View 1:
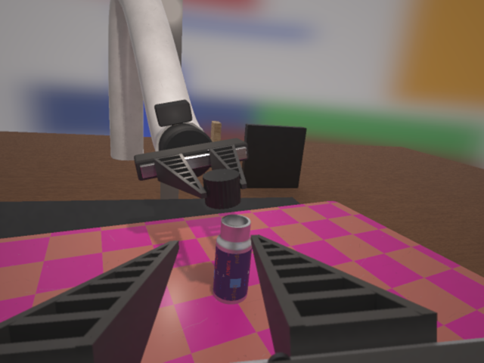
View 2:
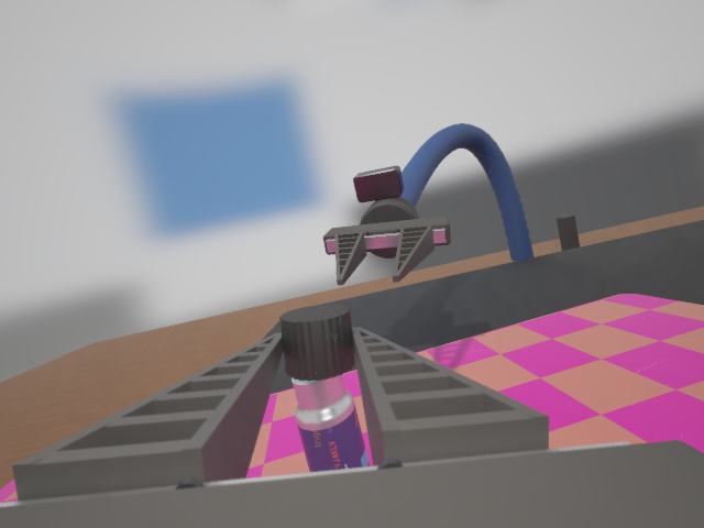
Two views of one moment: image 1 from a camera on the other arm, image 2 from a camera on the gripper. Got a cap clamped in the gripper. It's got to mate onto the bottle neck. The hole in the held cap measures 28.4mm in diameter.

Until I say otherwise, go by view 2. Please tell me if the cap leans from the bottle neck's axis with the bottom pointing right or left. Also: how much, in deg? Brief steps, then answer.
Bottom at (320, 365)
20 mm back along its center line: (316, 325)
If it were straight, that would be at (310, 326)
The difference has a component of 6.0 px right
At about 2.11 px/mm, that's 6.0 / 2.11 = 2.8 mm
Its rear end leans asin(2.8 / 20) = 8° that way, so its bottom points left
Answer: 8° left
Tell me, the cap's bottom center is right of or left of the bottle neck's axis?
right
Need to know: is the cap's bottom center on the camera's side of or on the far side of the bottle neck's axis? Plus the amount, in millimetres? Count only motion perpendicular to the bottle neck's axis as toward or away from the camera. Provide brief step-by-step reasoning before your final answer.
View 2: bottom at (320, 365), bottle neck at (315, 371)
View 1: bottom at (223, 201), bottle neck at (236, 220)
Let g be the gap along the axis, d the offset away from view 2's camera, and s the offset to the right in view 2
s ≈ 3.3 mm
In view 2 it looks 1.8 mm out along the axis: 0.93 g + 0.37 d = 1.8
In view 1 it looks 16.5 mm out along the axis: 0.91 g - 0.36 d - 0.21 s = 16.5
Solving: g = 10.4 mm, d = -21.4 mm
Answer: 21.4 mm to the camera's side
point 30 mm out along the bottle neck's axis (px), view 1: (238, 188)
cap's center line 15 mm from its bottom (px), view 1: (222, 186)
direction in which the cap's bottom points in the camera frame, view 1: [0.04, 0.94, 0.35]
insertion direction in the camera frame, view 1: [-0.09, 0.95, 0.29]
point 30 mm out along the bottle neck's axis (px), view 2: (301, 319)
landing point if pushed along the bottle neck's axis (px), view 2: (325, 385)
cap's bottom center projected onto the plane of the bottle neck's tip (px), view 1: (222, 211)
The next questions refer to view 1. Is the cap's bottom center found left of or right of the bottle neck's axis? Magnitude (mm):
13.1 mm left
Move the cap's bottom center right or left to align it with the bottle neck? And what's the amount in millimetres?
13.1 mm right
